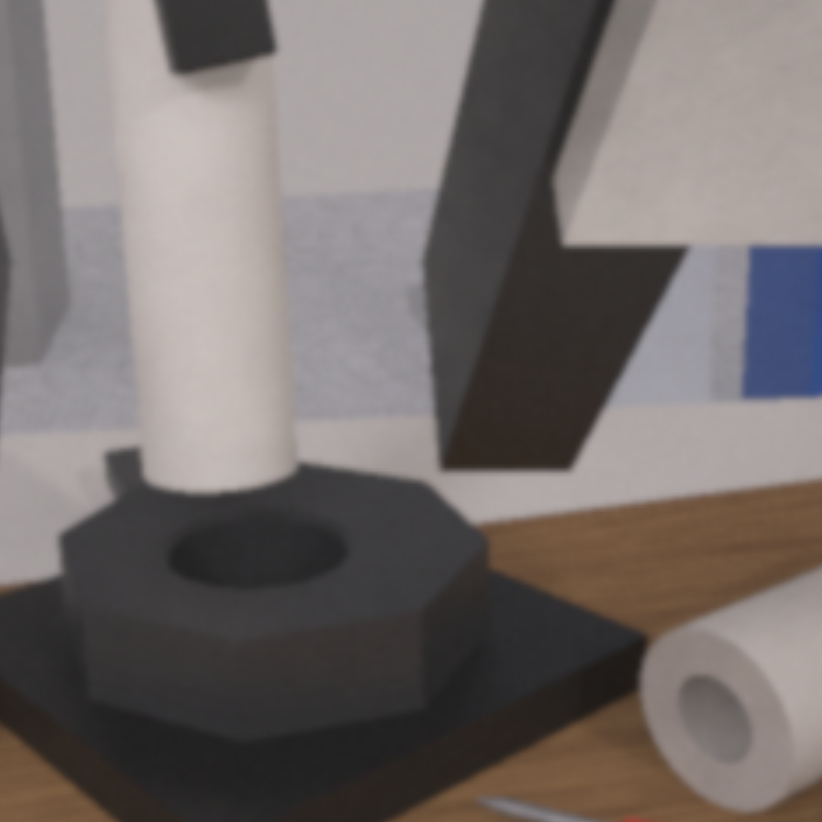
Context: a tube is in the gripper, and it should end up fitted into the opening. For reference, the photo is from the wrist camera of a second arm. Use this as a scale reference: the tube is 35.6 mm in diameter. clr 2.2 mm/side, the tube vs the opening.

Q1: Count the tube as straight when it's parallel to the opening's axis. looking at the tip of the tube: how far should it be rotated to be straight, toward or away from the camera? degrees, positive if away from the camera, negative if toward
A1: +5°
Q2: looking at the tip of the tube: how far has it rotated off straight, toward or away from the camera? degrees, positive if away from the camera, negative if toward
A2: -5°
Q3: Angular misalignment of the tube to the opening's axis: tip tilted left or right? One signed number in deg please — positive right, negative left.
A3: 1
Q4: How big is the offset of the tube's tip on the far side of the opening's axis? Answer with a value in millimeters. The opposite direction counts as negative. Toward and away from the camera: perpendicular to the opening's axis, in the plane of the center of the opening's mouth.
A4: 16.4
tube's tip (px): (220, 468)
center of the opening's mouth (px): (256, 546)
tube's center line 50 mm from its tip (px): (205, 253)
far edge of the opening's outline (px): (254, 511)
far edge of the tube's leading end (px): (220, 448)
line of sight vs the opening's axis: 66°
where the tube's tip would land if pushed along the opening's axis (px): (223, 518)
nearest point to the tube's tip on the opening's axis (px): (254, 493)
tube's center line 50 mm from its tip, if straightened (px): (208, 256)
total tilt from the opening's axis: 5°
